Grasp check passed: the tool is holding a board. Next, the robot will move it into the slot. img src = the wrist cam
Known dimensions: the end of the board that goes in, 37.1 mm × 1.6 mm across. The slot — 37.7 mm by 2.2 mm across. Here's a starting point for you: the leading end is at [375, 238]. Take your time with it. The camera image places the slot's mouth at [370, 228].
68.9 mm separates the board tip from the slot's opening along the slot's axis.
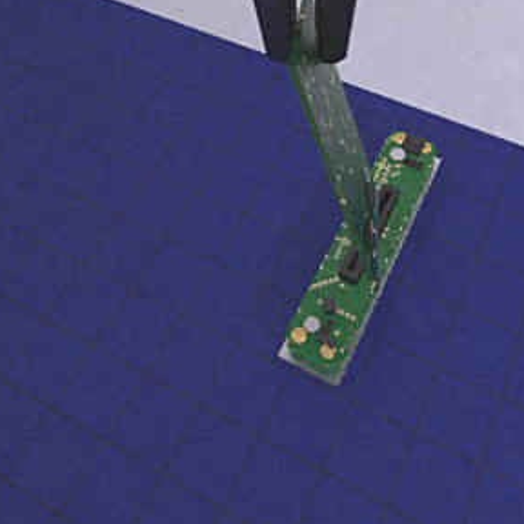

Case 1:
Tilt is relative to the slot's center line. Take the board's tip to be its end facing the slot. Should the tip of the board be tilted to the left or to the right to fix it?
The tip should be tilted to the left.

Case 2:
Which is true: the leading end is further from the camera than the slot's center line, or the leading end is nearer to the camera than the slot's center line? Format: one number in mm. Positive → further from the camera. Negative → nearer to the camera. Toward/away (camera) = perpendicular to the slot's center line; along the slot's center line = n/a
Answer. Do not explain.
-36.2

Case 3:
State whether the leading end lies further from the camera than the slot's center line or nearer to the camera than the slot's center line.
nearer

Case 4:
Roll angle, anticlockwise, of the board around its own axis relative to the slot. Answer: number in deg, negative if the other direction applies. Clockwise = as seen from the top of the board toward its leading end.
26.2

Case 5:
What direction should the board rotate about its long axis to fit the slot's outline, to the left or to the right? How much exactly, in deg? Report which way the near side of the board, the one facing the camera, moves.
left, 26.2°

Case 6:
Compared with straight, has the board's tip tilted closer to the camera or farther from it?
Closer to the camera.

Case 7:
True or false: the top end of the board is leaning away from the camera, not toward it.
True
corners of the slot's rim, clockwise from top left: [387, 189], [391, 191], [353, 270], [347, 268]
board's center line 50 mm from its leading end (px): [324, 93]
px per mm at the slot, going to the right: 2.5
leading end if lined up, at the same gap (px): [377, 130]
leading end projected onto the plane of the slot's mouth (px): [369, 320]
